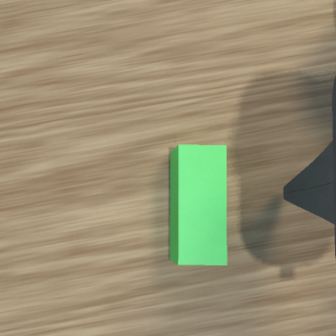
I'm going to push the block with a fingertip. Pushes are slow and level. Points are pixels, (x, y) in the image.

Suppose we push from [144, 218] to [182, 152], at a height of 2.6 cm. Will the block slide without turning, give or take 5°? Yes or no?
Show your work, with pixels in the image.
In the image, it goes mostly up.
The center of mass is at [196, 205]. Projected to the push's height, it's at [201, 204].
The push's line passes left of the center of mass.
Pushing up, left of the center of mass, turns it clockwise.
Answer: No
